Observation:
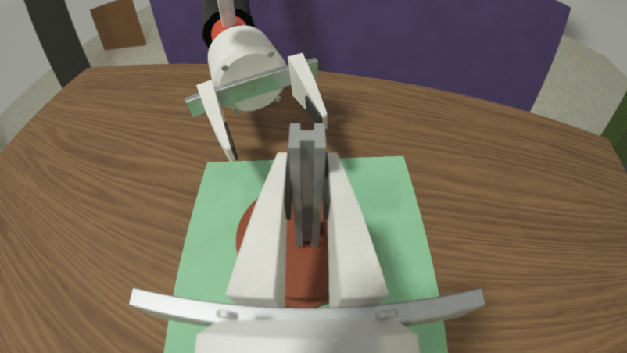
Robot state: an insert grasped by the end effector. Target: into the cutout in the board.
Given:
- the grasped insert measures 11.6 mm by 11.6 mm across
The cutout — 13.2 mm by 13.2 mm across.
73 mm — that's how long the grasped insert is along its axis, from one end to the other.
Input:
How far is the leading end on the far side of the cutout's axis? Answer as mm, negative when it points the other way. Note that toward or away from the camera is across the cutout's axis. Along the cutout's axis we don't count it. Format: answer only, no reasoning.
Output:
-3.7
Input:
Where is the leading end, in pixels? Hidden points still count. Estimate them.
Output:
(307,236)
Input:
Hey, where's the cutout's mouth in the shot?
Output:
(312,232)
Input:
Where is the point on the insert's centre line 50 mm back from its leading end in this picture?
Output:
(307,179)
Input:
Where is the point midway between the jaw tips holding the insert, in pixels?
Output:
(307,161)
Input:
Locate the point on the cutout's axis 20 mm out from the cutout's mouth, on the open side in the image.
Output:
(310,213)
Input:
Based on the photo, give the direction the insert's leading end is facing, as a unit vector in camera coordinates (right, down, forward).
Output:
[0.00, 0.68, 0.73]
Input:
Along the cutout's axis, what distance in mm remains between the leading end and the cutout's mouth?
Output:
2.2 mm
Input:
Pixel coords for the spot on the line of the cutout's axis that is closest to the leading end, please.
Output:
(312,230)
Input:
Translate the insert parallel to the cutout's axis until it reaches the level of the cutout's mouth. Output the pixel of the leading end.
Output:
(307,238)
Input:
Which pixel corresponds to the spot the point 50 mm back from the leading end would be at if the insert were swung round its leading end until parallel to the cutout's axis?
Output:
(301,179)
